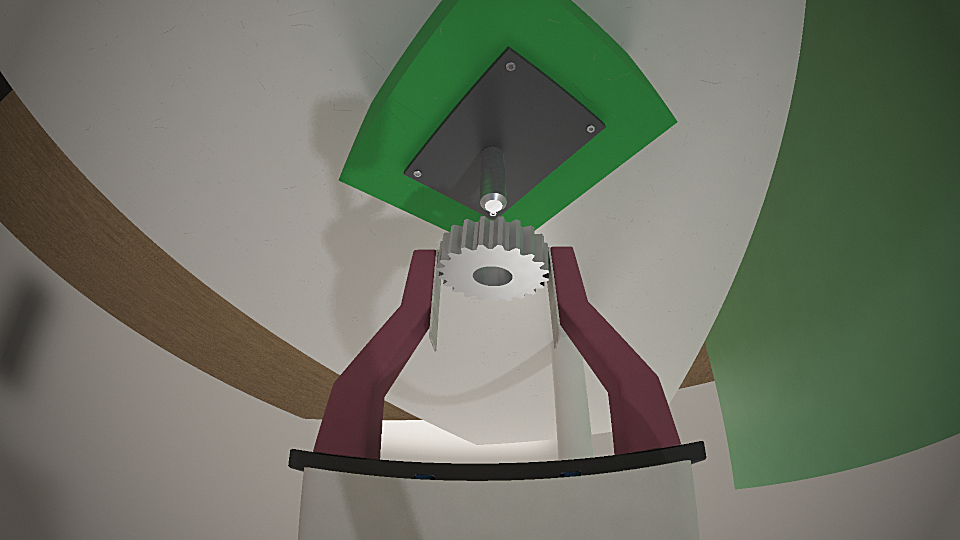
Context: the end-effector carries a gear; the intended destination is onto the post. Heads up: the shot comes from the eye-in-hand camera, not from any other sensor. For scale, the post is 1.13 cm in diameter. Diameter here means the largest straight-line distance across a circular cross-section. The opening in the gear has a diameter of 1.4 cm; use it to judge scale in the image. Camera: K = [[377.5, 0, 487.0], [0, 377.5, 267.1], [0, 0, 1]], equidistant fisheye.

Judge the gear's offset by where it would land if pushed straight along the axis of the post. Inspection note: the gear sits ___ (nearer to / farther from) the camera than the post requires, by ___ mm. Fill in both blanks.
Nearer to, 4.2 mm
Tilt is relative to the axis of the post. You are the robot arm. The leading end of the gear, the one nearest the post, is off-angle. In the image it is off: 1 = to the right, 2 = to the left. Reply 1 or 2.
1
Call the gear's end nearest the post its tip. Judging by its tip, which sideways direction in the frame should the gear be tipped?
Left
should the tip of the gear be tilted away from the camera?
yes
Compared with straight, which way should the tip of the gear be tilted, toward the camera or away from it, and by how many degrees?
Away from the camera, 4.6°
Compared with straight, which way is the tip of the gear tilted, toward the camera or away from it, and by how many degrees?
Toward the camera, 4.6°
